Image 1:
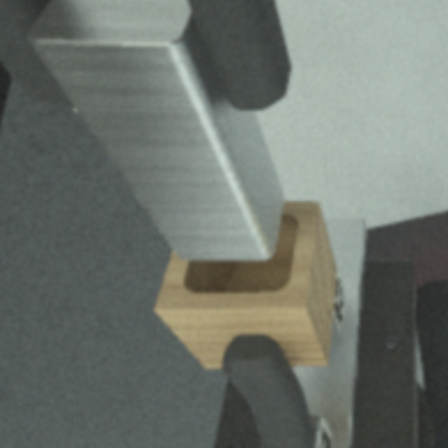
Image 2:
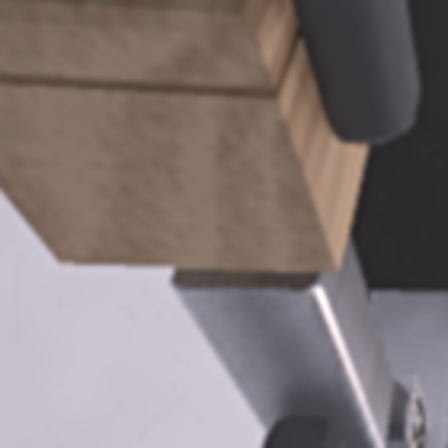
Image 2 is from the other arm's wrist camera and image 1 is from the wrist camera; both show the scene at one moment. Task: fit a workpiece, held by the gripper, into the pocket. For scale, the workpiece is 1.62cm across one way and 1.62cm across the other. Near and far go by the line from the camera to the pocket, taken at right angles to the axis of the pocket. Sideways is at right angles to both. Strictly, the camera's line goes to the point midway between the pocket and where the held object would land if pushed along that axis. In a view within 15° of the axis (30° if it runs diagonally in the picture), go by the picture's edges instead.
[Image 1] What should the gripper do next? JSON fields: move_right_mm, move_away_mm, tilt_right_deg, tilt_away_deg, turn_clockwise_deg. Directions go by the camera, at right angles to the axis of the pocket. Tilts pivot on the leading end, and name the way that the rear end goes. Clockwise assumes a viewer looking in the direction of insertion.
{"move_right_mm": -0.5, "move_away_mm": 0.4, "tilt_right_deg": 0, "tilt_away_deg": 0, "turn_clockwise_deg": 0}
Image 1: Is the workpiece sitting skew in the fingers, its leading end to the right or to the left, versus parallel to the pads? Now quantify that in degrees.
0°
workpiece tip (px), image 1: (233, 224)
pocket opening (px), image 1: (243, 251)
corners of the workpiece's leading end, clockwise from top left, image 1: (196, 191), (286, 191), (273, 260), (175, 261)
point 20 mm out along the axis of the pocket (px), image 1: (201, 168)
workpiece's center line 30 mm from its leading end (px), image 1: (152, 59)
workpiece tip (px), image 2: (258, 239)
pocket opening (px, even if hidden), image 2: (233, 181)
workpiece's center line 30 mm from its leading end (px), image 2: (327, 390)
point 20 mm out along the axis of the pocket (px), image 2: (291, 308)
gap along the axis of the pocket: 7 mm
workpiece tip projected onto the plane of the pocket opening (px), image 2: (233, 185)
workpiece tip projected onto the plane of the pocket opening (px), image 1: (247, 251)
